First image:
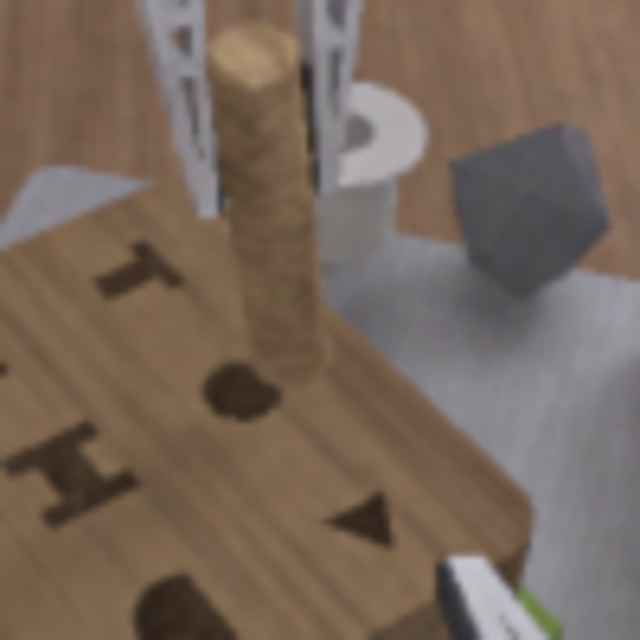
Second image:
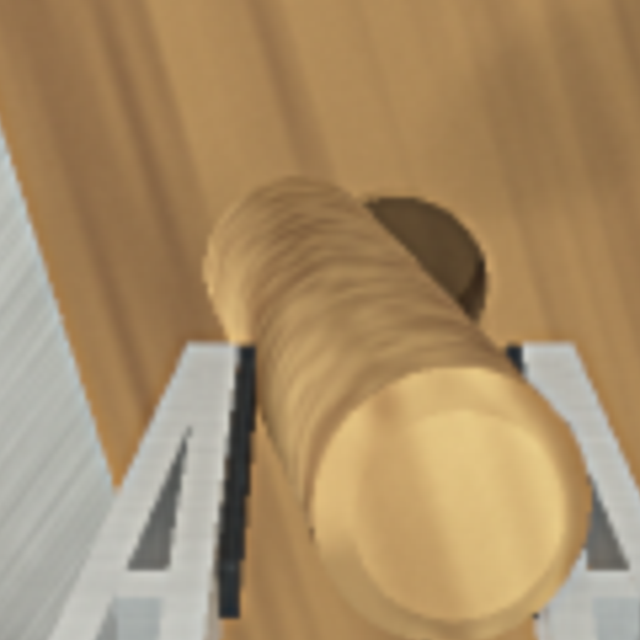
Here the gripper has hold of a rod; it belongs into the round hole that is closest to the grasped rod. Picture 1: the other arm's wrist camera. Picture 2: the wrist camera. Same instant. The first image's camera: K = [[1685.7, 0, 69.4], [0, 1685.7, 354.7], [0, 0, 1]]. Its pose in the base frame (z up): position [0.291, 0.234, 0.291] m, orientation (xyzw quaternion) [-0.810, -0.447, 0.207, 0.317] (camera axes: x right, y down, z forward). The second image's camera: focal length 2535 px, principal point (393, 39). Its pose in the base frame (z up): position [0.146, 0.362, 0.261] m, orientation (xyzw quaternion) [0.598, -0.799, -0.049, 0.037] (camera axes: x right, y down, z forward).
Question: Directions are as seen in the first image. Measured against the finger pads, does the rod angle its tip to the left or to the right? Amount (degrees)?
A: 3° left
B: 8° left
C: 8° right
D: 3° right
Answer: C
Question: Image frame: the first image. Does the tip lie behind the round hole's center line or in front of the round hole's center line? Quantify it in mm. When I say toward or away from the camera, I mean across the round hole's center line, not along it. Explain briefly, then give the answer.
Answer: The first image: tip at (291, 363), round hole at (241, 389)
The second image: tip at (293, 262), round hole at (398, 286)
Let g be the gap along the axis, d the offset away from the first image's camera, and s the offset to the right in the first image
s ≈ 10.0 mm
In the first image it looks 5.6 mm out along the axis: 0.69 g + 0.73 d - 0.02 s = 5.6
In the second image it looks -2.1 mm out along the axis: 0.22 g + 0.91 d - 0.36 s = -2.1
Solving: g = 9.0 mm, d = -0.5 mm
Final answer: in front, 0.5 mm
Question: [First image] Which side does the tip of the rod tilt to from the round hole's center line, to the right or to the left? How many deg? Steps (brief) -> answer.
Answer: Tip at (291, 363)
50 mm back along its center line: (268, 188)
If it were straight, that would be at (303, 170)
The difference has a component of 34.3 px to the left
At about 5.6 px/mm, that's 34.3 / 5.6 = 6.1 mm
Its rear end leans asin(6.1 / 50) = 7° that way, so its tip points to the right
Final answer: right, 7°
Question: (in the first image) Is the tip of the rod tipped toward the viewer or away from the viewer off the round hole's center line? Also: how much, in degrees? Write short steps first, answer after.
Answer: Tip at (291, 363)
50 mm back along its center line: (268, 188)
If it were straight, that would be at (303, 170)
The difference has a component of 16.4 px toward the viewer
At about 3.57 px/mm, that's 16.4 / 3.57 = 4.6 mm
Its rear end leans asin(4.6 / 50) = 5° that way, so its tip points away from the viewer
Final answer: away, 5°
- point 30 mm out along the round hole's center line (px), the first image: (244, 283)
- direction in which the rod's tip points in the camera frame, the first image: [0.18, 0.63, 0.75]
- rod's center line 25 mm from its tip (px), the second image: (328, 316)
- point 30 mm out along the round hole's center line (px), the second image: (399, 370)
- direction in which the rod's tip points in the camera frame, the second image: [-0.15, -0.08, 0.99]
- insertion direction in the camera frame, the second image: [0.00, -0.12, 0.99]
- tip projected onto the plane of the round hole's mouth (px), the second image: (297, 241)
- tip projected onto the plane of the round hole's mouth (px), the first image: (289, 393)
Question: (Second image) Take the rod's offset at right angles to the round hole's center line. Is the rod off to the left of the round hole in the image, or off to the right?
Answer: It's off to the left.
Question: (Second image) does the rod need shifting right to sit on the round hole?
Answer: yes
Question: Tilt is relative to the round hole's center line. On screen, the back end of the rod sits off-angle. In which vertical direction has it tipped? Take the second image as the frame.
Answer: Up
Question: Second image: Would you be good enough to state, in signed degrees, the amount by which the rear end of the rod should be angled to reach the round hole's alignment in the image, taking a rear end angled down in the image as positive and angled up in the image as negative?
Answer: +2°
